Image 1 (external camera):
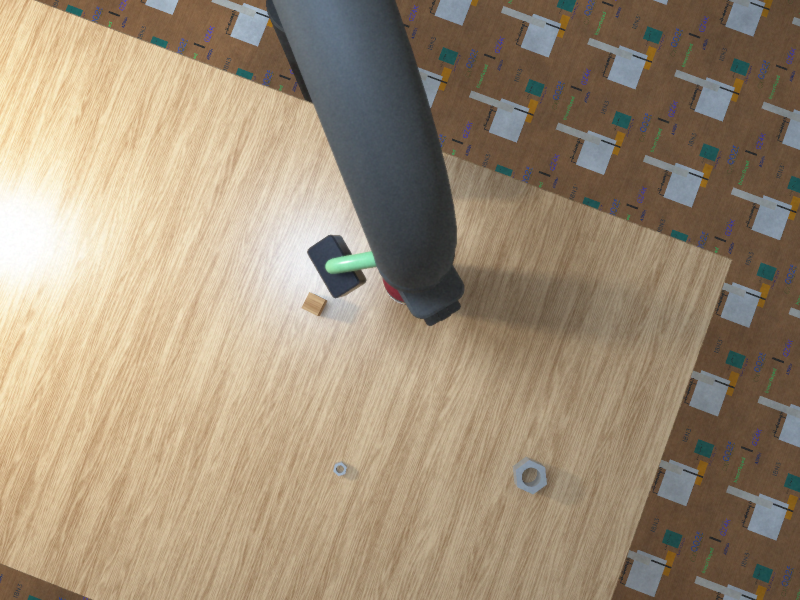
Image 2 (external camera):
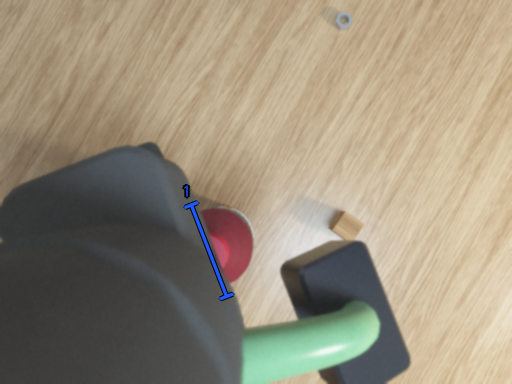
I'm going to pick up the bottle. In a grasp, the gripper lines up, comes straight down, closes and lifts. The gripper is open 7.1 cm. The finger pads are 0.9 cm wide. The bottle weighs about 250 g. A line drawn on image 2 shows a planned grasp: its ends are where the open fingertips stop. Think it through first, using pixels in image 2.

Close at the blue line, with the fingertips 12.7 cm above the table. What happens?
Open fingertips: (191, 205) and (226, 296)
Way in: clear.
The fingers overlap it by 2.1 cm from their tips.
Width at the pads: 2.7 cm
Once gripped, the pads press on it head-on.
Weight: about 250 g
Center of mass: (219, 241), 0.0 cm horizontally from the middle of where it's gripped
The pads can hold that.
Answer: It's held firmly, and lifts cleanly.
